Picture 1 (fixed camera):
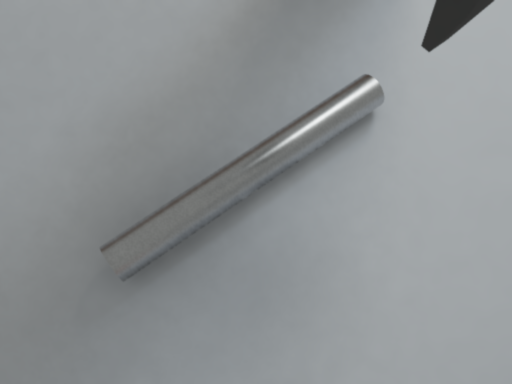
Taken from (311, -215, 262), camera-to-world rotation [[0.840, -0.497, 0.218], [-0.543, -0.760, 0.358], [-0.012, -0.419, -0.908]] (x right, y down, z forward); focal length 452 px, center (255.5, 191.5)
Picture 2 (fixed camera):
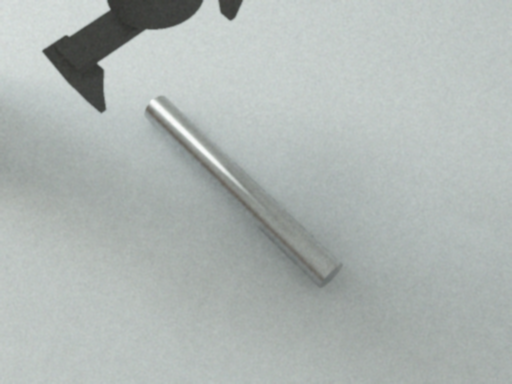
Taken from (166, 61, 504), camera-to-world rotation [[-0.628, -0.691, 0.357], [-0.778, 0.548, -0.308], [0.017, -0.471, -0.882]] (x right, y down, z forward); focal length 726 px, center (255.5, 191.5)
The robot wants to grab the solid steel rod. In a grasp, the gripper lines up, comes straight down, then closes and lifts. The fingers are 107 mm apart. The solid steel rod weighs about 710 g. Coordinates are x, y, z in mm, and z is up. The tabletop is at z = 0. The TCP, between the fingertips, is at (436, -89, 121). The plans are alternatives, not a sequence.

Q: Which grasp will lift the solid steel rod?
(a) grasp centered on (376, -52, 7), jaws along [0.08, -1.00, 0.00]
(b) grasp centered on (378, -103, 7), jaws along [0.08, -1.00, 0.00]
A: (b)

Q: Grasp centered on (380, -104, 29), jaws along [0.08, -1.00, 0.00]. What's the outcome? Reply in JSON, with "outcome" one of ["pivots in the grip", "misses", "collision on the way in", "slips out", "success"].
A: {"outcome": "misses"}

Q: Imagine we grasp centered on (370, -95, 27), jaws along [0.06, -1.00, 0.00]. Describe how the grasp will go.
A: The fingers miss it, and close on air.

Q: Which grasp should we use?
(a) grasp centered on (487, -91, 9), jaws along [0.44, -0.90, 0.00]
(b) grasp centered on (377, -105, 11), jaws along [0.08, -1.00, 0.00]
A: (b)

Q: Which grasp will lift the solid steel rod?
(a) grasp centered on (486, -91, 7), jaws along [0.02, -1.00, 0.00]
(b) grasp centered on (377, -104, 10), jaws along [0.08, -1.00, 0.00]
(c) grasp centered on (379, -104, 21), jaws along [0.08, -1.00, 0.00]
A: (b)

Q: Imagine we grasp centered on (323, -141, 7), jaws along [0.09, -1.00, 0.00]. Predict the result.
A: It swings in the fingers, since they grip too far from its center of mass.

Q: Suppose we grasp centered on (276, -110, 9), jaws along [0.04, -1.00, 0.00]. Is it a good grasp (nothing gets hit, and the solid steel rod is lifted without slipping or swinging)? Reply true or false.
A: false
